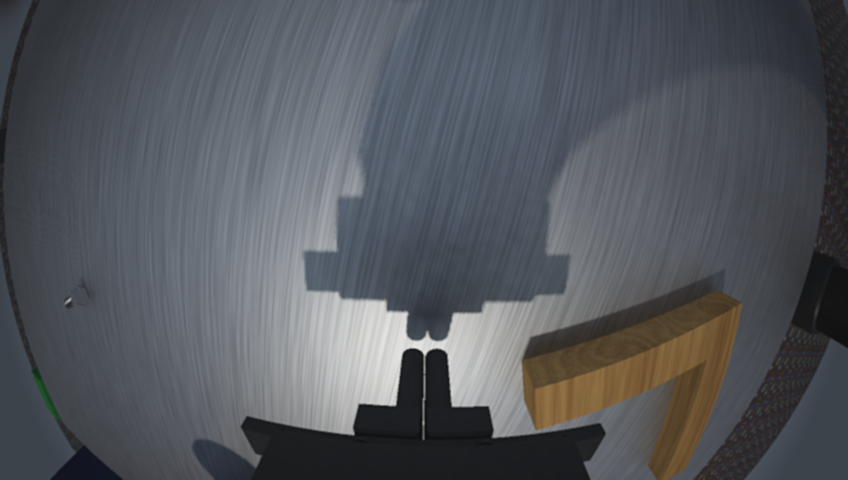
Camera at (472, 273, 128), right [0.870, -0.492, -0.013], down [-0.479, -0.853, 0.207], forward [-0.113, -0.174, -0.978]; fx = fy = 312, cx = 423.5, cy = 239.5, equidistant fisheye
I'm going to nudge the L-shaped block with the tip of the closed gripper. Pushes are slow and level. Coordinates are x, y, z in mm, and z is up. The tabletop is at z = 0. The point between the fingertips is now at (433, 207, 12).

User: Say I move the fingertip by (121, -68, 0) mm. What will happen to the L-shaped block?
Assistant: It slides along with almost no turn.
